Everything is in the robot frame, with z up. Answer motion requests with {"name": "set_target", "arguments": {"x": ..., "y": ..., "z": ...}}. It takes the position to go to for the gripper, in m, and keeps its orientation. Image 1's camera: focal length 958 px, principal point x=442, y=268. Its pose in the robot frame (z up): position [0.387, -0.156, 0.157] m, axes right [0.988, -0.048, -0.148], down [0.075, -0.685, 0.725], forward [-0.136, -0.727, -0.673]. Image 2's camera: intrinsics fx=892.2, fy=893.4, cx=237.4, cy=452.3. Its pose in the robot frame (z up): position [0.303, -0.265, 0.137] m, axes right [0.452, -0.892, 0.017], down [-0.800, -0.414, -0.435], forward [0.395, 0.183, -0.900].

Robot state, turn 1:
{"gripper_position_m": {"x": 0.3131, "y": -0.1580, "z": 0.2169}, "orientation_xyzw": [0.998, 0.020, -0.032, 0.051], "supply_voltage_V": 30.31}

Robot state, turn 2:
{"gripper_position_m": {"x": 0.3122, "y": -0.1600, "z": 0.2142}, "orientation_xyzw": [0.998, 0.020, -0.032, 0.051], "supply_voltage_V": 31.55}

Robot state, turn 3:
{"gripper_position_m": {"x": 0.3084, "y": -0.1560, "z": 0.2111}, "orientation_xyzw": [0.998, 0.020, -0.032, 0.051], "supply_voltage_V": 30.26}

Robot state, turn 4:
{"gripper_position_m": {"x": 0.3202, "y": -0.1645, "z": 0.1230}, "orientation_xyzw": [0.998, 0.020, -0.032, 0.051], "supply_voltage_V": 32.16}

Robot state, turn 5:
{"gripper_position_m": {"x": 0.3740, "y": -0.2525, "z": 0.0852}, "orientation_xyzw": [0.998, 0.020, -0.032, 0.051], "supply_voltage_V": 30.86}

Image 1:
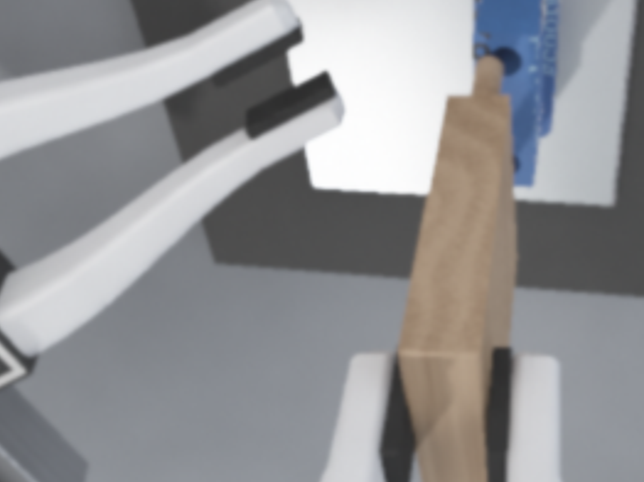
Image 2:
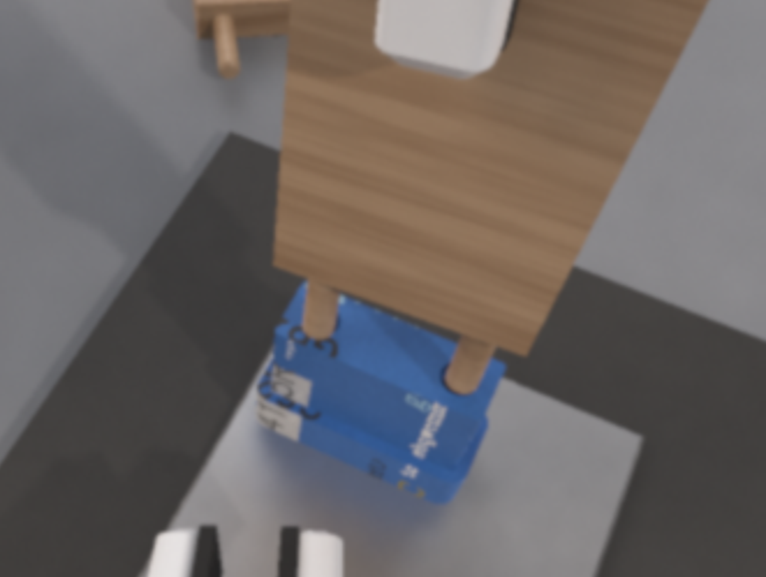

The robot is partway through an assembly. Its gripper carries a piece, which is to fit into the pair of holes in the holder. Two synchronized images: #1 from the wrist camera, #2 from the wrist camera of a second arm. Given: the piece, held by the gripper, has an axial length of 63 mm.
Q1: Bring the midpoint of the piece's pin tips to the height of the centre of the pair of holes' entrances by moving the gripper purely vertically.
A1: {"name": "set_target", "arguments": {"x": 0.3740, "y": -0.2525, "z": 0.0839}}
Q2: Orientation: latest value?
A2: [0.998, 0.020, -0.032, 0.051]
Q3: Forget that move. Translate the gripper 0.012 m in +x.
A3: {"name": "set_target", "arguments": {"x": 0.3860, "y": -0.2525, "z": 0.0852}}
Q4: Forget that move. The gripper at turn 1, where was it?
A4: {"x": 0.3131, "y": -0.1580, "z": 0.2169}
